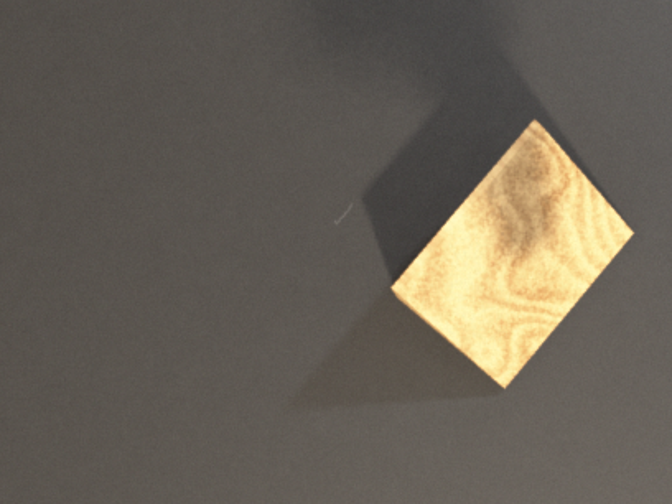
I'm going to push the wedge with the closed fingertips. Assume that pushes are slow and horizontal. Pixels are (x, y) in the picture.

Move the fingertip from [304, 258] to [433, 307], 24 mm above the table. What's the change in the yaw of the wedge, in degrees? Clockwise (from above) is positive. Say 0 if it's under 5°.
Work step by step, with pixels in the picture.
In the picture, it goes mostly right.
The center of mass is at [501, 247].
The push's line passes below the center of mass.
Pushing right, below the center of mass, turns it counterclockwise.
Answer: -20
